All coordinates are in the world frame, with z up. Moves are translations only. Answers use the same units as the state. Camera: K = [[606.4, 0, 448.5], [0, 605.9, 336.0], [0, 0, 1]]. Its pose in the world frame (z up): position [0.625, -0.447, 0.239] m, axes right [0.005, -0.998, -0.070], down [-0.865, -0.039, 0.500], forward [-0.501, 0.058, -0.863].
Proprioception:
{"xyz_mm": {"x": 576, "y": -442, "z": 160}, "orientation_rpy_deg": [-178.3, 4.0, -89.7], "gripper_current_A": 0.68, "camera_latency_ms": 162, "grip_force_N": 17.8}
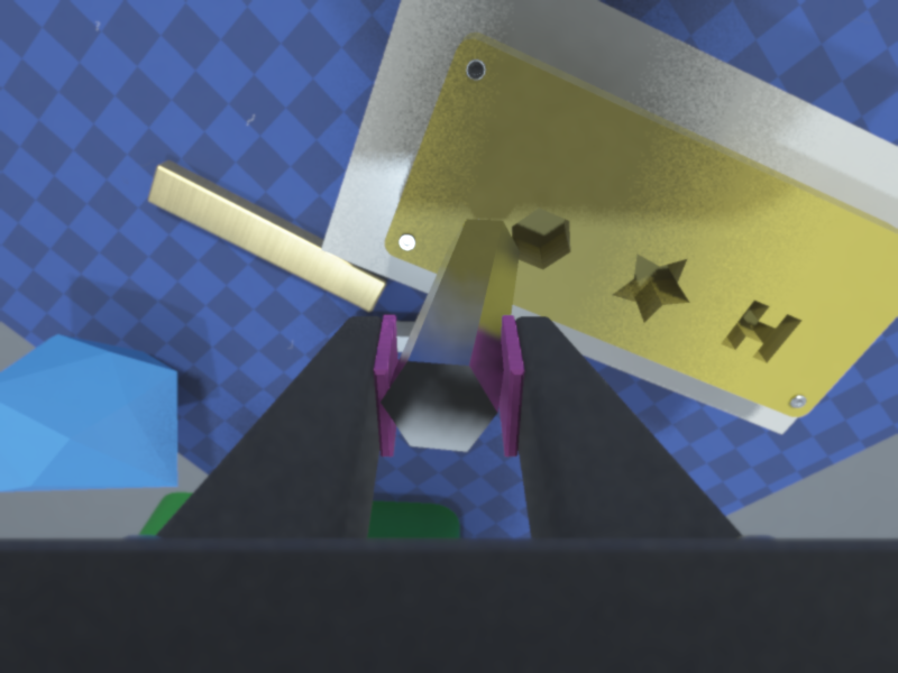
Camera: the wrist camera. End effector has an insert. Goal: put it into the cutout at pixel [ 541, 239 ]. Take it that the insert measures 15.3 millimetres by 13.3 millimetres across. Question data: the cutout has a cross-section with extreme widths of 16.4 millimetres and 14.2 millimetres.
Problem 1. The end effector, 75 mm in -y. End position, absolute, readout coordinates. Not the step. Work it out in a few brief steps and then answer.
Now at {"x": 576, "y": -442, "z": 160}
Move by {"x": 0, "y": -75, "z": 0}
x: 576 + 0 = 576
y: -442 - 75 = -517
z: 160 + 0 = 160
=> {"x": 576, "y": -517, "z": 160}
